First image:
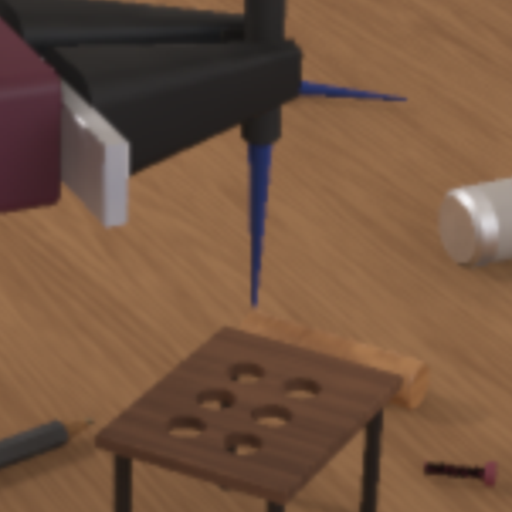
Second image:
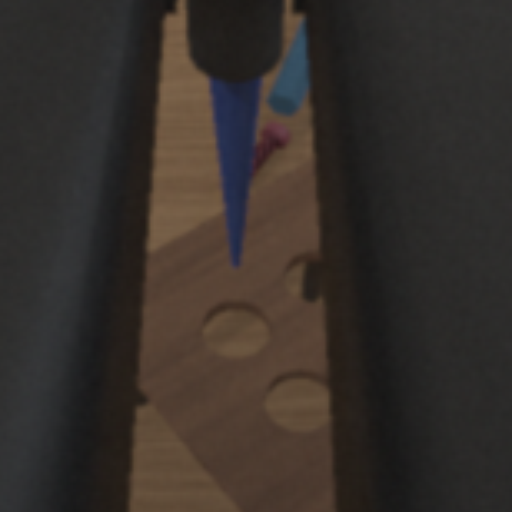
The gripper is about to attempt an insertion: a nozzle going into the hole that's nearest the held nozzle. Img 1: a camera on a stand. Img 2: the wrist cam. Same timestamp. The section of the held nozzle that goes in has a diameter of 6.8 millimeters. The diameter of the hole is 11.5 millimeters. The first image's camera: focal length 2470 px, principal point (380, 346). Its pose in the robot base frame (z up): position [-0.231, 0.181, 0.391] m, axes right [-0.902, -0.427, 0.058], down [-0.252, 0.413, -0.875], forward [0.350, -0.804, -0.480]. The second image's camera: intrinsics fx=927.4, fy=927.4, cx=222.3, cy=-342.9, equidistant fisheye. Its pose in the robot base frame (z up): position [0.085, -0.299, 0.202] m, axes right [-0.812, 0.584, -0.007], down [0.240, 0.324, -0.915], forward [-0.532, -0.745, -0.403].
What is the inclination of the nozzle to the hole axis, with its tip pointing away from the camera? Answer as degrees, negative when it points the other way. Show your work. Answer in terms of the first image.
If it were straight, the nozzle would be seen about 62° from end-on
It's seen about 62° from end-on
Its top leans 62 - 62 = 0°
=> 0
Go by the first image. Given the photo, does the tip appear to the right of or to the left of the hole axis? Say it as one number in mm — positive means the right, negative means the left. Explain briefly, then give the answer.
Tip at (254, 306), hole at (245, 372)
Gap along the axis ≈ 20.5 mm
Pushed straight in, it lands at (251, 370)
Its miss has a component of 5.9 px to the right
Scale that way ≈ 3.58 px/mm
Offset = 5.9 / 3.58 = 1.6 mm
=> 1.6
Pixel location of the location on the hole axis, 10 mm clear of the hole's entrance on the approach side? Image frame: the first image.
(246, 341)
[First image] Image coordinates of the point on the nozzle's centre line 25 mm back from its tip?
(257, 225)
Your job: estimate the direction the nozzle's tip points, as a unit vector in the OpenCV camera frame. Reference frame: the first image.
[-0.06, 0.88, 0.48]
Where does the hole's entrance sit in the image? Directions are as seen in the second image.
(235, 328)
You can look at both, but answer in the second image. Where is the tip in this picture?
(236, 264)
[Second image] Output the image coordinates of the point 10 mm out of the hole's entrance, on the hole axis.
(236, 304)
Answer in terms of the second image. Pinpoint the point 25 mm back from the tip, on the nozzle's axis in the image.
(235, 177)
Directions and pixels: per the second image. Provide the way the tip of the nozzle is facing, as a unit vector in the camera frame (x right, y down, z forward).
[0.01, 0.92, 0.40]
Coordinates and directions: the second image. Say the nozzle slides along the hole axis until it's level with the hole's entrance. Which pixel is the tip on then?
(235, 319)
